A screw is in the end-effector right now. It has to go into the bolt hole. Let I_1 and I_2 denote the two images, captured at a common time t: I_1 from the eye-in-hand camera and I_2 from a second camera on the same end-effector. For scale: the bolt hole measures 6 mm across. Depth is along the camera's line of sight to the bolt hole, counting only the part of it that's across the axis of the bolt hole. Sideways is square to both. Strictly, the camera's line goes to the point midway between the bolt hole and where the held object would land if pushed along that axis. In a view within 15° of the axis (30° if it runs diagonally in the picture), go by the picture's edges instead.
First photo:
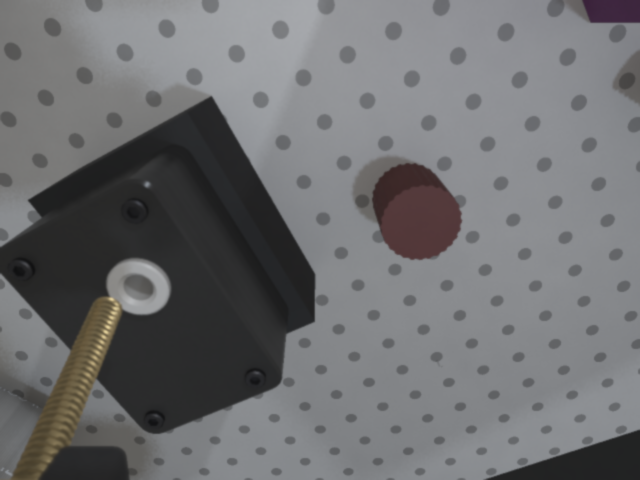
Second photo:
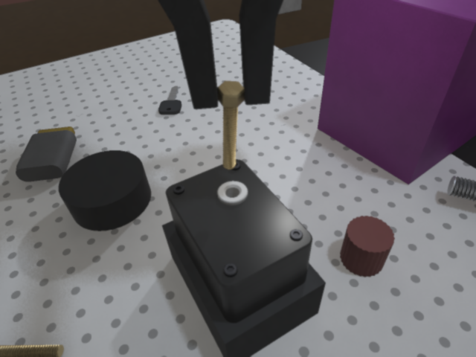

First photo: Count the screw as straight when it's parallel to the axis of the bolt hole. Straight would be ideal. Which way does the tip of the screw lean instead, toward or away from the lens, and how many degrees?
Toward the lens, 4°
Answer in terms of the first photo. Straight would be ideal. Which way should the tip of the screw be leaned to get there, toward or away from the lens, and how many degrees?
Away from the lens, 4°
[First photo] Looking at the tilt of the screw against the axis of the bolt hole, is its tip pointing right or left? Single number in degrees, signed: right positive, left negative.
-9
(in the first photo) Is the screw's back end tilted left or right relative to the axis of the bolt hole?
right
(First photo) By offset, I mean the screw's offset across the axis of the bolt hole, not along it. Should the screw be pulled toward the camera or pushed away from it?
pushed
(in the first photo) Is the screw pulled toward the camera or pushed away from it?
pulled
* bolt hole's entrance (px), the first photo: [137, 289]
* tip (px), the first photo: [108, 306]
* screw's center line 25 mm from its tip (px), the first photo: [52, 436]
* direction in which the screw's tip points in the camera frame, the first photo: [-0.09, -0.55, 0.83]
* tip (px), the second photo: [229, 165]
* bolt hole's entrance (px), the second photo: [232, 191]
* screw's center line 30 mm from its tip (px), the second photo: [230, 105]
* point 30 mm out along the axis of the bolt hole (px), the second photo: [227, 131]
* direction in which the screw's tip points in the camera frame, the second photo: [-0.04, 0.61, 0.79]
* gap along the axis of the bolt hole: 11 mm
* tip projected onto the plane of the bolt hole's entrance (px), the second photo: [230, 185]
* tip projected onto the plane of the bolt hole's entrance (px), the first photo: [131, 274]
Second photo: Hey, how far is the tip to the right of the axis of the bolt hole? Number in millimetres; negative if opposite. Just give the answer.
0
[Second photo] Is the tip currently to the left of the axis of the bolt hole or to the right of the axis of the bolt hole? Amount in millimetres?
0 mm
